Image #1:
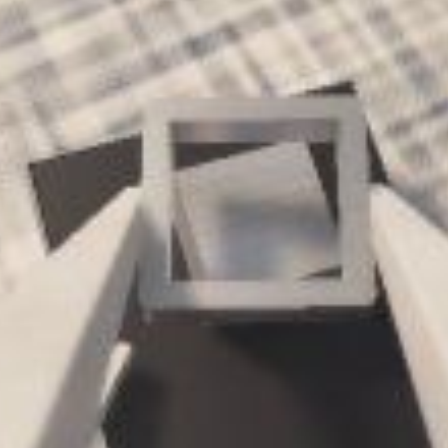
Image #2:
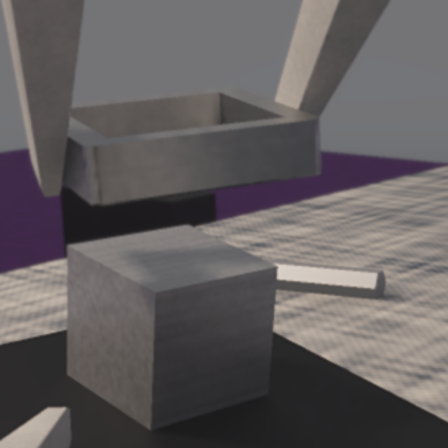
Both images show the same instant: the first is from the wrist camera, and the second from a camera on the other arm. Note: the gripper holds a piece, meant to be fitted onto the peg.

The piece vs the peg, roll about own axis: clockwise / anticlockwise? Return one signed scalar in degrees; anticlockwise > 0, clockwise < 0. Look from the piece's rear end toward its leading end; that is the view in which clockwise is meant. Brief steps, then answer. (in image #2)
Across its leading end, its midline runs from [59, 182] to [277, 153]
Matched to the peg, that would run from [74, 188] to [260, 148]
So it's rolled about 17° clockwise
Final answer: -17

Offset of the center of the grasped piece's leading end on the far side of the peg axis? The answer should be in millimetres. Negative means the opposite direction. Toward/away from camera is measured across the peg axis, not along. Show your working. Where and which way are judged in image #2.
Image #2: leading end at [173, 167], peg at [172, 255]
Image #1: leading end at [255, 217], peg at [260, 217]
Let g be the gap along the axis, d the offset away from image #2's camera, and s the offset to the right in image #2
s ≈ -0.4 mm
In image #2 it looks 10.7 mm out along the axis: 0.94 g + 0.33 d = 10.7
In image #1 it looks -0.2 mm out along the axis: 0.32 g + 0.95 d - 0.03 s = -0.2
Solving: g = 13.0 mm, d = -4.6 mm
Final answer: -4.6

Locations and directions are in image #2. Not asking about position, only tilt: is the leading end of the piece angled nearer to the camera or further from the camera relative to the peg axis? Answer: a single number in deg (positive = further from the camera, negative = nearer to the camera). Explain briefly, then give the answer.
If it were straight, the piece would be seen about 75° from end-on
It's seen about 78° from end-on
Its rear end leans 78 - 75 = 3° further from the camera, so its leading end points nearer to the camera
Final answer: -3

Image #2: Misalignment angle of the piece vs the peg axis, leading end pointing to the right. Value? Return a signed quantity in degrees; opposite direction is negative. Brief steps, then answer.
Leading end at [173, 167]
10 mm back along its center line: [165, 83]
If it were straight, that would be at [176, 83]
The difference has a component of 10.4 px to the left
At about 8.61 px/mm, that's 10.4 / 8.61 = 1.2 mm
Its rear end leans asin(1.2 / 10) = 7° that way, so its leading end points to the right
Final answer: 7
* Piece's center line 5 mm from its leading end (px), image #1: [255, 202]
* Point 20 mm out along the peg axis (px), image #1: [277, 167]
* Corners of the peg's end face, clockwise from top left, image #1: [174, 171], [304, 137], [348, 262], [214, 301]
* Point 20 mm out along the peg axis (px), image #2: [179, 100]
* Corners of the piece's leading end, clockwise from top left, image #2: [32, 160], [236, 135], [325, 174], [92, 208]
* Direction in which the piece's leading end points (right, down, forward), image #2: [0.03, 0.92, 0.39]
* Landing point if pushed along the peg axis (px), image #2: [169, 267]
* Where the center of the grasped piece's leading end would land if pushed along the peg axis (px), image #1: [246, 246]

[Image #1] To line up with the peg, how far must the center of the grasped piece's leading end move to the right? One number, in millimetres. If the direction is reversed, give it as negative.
0.6

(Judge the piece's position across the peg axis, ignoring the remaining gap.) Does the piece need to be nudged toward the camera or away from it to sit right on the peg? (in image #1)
Away from it
